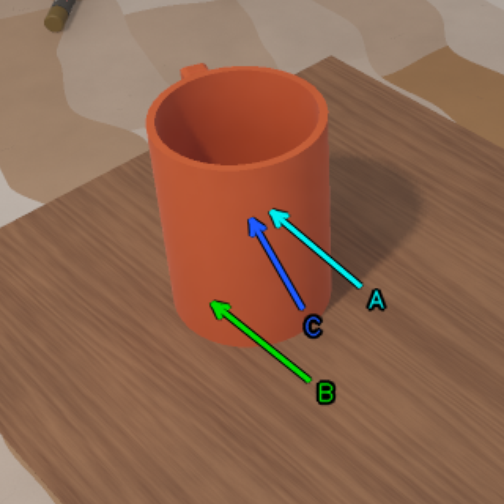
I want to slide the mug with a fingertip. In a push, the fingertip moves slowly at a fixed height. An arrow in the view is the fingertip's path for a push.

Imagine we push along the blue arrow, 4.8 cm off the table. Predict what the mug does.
It slides along with almost no turn.
